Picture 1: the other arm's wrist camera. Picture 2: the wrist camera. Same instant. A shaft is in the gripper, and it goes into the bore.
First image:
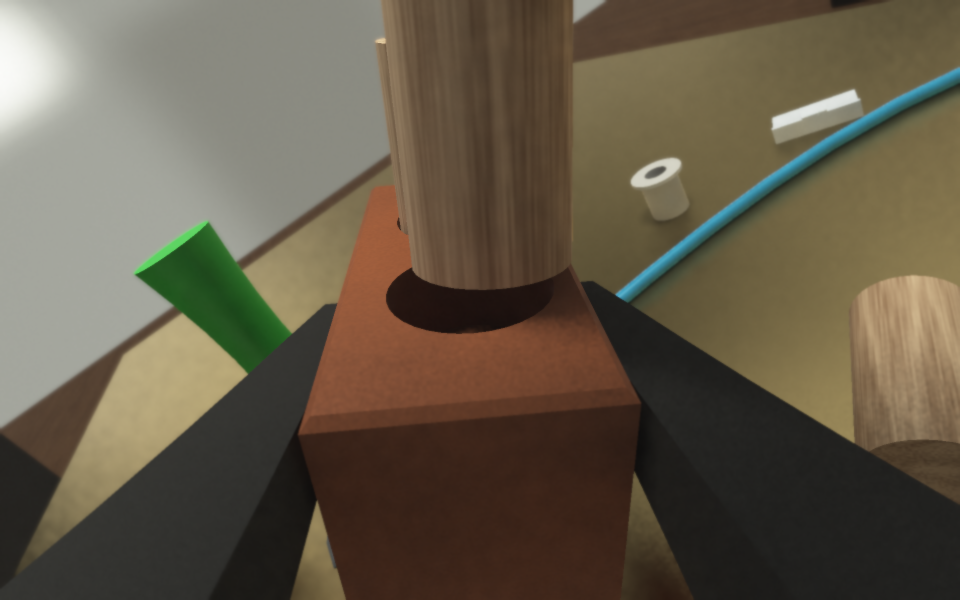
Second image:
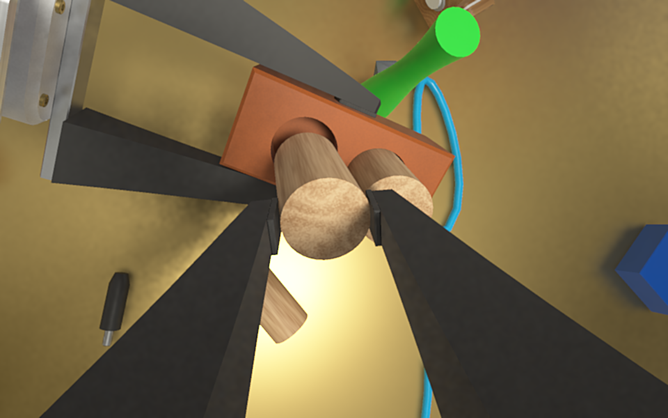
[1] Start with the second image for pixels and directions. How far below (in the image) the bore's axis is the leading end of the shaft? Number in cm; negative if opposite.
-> 0.53

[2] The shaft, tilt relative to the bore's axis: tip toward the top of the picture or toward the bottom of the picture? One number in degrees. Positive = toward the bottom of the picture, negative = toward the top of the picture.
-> -2

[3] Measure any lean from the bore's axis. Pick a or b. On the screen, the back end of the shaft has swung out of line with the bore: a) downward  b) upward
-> a

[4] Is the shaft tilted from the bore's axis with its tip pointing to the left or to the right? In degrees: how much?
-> 5° left

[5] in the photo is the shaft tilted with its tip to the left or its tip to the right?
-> left

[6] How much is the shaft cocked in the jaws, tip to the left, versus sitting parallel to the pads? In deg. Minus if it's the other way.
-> 6
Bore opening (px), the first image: (469, 287)
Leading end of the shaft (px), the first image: (491, 258)
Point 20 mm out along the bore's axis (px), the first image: (461, 182)
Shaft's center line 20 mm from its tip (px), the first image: (485, 148)
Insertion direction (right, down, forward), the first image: [0.07, 0.87, 0.49]
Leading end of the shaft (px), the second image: (306, 164)
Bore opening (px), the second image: (304, 150)
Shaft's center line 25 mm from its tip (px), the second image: (313, 184)
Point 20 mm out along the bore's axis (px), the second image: (305, 162)
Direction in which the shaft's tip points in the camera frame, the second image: [-0.15, -0.41, 0.90]
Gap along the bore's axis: 0.42 cm
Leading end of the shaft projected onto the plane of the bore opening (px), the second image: (306, 162)
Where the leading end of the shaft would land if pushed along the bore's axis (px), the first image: (492, 278)
